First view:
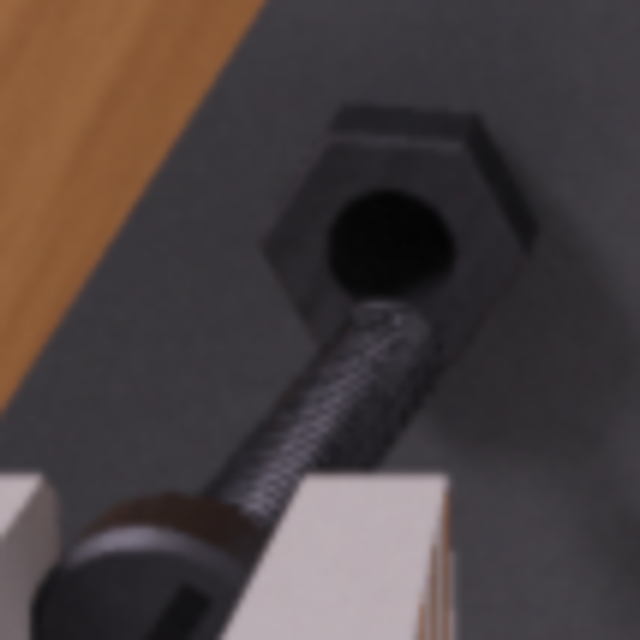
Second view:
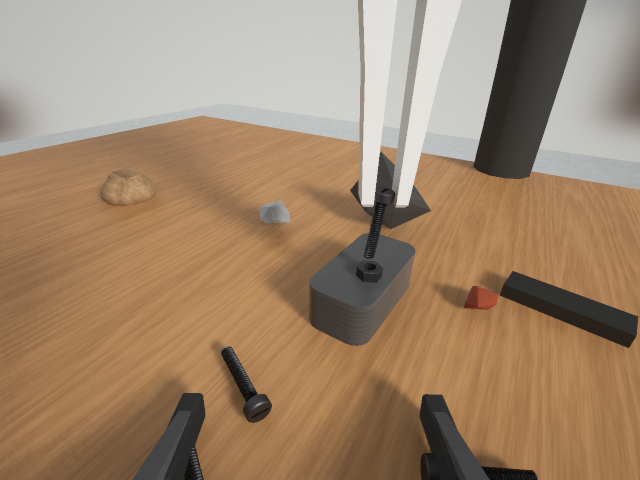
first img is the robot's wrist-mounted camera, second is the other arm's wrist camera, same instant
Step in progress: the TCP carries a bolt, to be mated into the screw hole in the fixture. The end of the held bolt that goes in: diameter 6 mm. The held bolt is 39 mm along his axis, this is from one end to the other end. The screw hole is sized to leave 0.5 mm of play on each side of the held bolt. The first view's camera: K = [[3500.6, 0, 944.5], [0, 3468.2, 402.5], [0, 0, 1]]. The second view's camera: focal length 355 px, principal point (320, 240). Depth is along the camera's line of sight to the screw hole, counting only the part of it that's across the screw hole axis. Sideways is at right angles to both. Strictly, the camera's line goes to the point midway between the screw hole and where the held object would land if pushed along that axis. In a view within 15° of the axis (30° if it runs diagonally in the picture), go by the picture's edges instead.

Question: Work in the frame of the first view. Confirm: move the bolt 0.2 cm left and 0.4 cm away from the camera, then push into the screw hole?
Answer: No. That move goes the wrong way. Tilt the bolt's tail end 5° right and 3° toward the camera, pivoting on its tip. Move the bolt 0.2 cm left and 0.4 cm toward the camera. Then guide it straight in.
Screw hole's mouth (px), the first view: (390, 251)
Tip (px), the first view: (392, 350)
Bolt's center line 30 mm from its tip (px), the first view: (220, 572)
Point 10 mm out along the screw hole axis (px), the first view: (361, 310)
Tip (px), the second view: (368, 256)
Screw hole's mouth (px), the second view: (370, 266)
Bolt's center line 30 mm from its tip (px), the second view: (380, 207)
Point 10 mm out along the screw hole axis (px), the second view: (371, 251)
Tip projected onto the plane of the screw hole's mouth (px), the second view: (368, 262)
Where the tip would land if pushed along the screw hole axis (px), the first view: (403, 328)
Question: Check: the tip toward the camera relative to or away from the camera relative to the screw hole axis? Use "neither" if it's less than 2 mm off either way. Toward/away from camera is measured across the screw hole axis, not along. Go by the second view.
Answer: Away
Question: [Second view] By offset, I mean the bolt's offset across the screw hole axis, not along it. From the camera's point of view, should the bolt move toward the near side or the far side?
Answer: Toward the near side.
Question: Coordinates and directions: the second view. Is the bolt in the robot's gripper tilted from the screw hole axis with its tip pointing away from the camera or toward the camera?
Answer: Toward
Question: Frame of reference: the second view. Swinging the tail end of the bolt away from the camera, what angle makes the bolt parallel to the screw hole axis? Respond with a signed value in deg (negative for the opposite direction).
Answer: -2
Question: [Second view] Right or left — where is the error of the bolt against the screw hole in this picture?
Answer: Left
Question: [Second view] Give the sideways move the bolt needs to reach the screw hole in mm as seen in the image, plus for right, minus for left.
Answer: +1 mm
